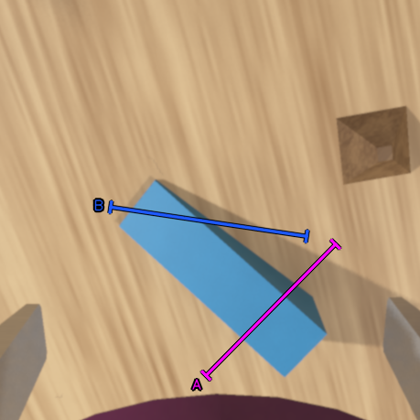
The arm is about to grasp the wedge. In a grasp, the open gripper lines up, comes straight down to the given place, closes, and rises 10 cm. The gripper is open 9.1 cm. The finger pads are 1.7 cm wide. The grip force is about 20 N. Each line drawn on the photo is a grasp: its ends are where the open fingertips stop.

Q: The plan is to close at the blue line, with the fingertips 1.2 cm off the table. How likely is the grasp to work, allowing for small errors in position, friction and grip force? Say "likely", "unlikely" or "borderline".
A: unlikely
